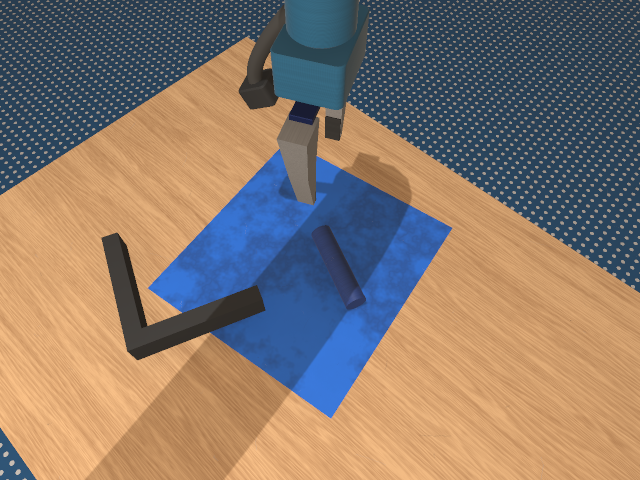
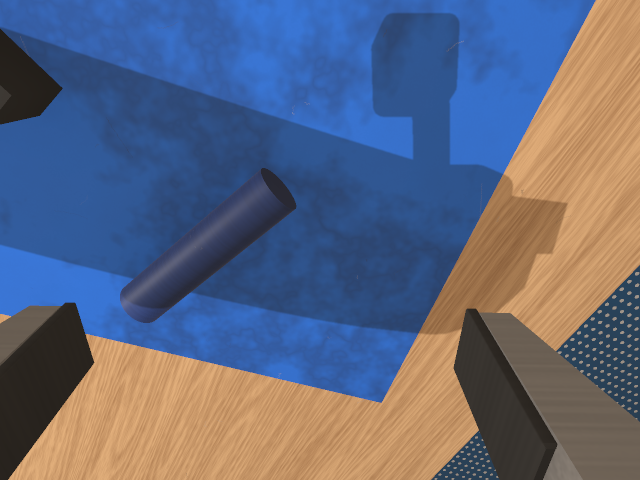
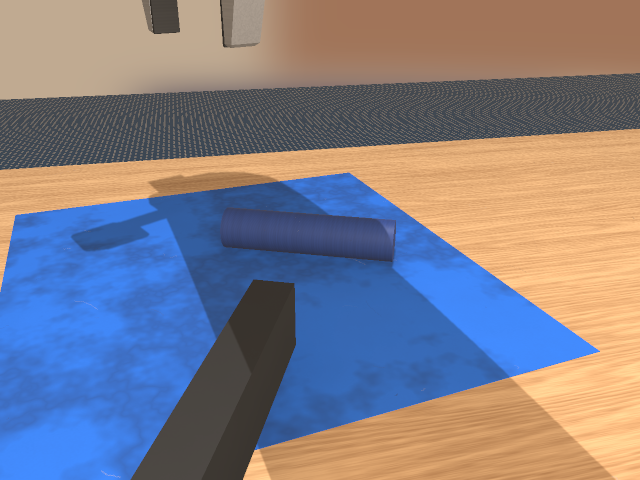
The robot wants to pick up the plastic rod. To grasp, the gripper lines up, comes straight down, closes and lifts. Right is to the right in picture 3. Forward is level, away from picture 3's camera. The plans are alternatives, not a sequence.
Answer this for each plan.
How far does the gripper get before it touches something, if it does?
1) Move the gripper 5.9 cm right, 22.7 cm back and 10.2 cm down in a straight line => About 23.1 cm
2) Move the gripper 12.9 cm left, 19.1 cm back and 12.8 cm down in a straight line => About 23.6 cm
